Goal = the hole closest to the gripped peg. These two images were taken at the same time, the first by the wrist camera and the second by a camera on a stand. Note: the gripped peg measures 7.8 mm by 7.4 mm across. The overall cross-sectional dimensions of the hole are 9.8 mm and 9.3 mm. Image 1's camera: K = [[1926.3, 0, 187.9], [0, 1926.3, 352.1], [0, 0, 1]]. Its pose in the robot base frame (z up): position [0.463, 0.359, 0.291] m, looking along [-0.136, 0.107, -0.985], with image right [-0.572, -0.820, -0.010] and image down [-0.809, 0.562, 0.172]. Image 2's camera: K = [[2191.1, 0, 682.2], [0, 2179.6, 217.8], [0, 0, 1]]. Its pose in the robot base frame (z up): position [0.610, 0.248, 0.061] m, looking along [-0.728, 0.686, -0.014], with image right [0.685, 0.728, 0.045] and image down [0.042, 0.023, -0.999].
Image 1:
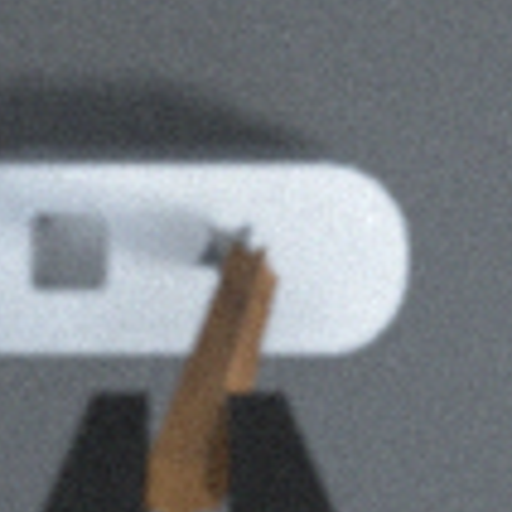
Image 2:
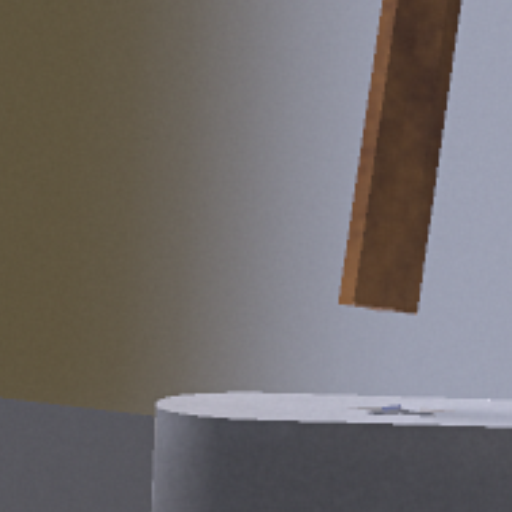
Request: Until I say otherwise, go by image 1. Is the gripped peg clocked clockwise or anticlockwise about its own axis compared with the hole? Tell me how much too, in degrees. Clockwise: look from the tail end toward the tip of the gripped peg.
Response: 0°
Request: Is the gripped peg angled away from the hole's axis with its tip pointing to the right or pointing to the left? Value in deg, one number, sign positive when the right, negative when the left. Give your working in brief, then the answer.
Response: Tip at (250, 266)
50 mm back along its center line: (212, 385)
If it were straight, that would be at (260, 330)
The difference has a component of 48.4 px to the left
At about 9.79 px/mm, that's 48.4 / 9.79 = 4.9 mm
Its tail end leans asin(4.9 / 50) = 6° that way, so its tip points to the right
Answer: 6
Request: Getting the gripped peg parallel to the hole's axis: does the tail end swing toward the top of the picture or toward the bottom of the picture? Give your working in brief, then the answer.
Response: Tip at (250, 266)
50 mm back along its center line: (212, 385)
If it were straight, that would be at (260, 330)
The difference has a component of 56.2 px toward the bottom of the picture
At about 9.64 px/mm, that's 56.2 / 9.64 = 5.8 mm
Its tail end leans asin(5.8 / 50) = 7° that way, so its tip points toward the top of the picture
Answer: Up
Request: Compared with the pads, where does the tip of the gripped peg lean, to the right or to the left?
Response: Right
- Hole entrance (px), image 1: (228, 253)
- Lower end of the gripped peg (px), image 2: (377, 308)
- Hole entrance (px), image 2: (401, 410)
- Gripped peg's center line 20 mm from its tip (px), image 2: (406, 109)
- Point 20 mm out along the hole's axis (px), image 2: (410, 207)
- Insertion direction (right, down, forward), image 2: [-0.05, 1.00, 0.01]
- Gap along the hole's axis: 9.9 mm
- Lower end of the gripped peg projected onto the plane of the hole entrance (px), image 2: (373, 409)
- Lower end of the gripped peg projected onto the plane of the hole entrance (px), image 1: (248, 257)
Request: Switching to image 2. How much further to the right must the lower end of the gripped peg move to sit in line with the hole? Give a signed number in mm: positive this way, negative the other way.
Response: 2.7
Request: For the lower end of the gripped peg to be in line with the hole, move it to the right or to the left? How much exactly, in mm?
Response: 2.7 mm right
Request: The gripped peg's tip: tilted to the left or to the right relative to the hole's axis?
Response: Left
